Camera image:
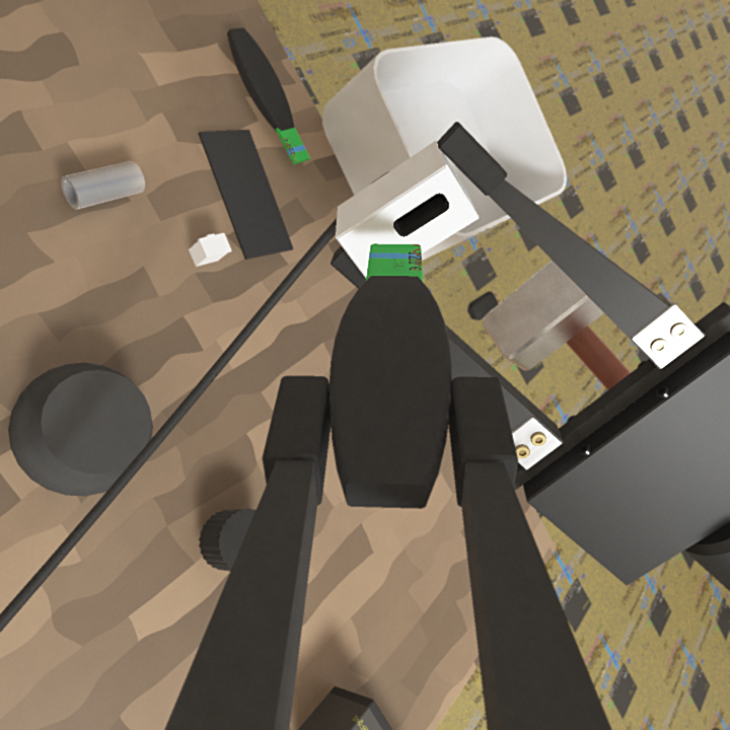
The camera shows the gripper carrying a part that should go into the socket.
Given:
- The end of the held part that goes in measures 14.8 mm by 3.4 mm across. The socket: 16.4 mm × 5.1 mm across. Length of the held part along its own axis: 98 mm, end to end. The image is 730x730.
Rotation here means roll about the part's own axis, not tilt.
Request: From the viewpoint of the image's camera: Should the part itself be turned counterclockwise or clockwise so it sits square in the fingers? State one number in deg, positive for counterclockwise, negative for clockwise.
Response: 0.1
